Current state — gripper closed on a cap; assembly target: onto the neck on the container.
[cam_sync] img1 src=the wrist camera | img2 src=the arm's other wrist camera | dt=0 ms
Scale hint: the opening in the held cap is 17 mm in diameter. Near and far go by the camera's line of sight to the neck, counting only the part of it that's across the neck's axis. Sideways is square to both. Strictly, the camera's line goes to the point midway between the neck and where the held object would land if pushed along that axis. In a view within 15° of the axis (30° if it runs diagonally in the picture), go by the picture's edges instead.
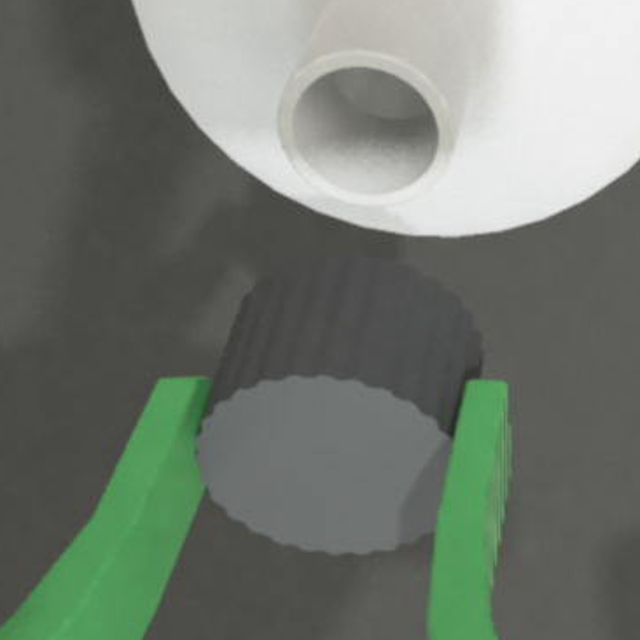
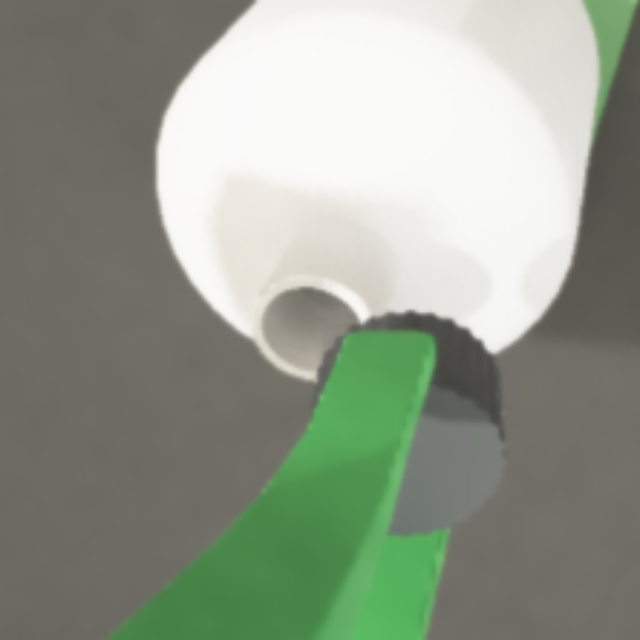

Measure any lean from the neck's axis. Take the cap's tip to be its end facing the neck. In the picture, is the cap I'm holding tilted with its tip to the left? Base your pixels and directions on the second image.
Yes

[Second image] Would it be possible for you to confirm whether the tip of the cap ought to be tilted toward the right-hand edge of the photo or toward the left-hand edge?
It ought to be tilted toward the right-hand edge.

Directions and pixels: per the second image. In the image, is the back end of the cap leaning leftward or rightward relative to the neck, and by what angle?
Rightward, 9°

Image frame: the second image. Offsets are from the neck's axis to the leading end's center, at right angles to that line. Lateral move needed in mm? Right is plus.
-12.7 mm
